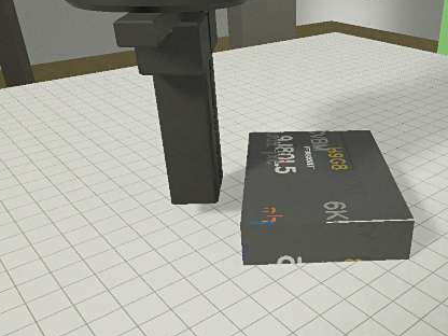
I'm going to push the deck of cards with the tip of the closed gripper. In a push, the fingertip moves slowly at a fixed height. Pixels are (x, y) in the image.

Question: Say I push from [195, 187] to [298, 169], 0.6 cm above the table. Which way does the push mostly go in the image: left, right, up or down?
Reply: right

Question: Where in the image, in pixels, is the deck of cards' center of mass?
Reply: [317, 186]

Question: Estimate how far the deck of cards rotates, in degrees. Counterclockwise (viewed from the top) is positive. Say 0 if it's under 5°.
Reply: -22
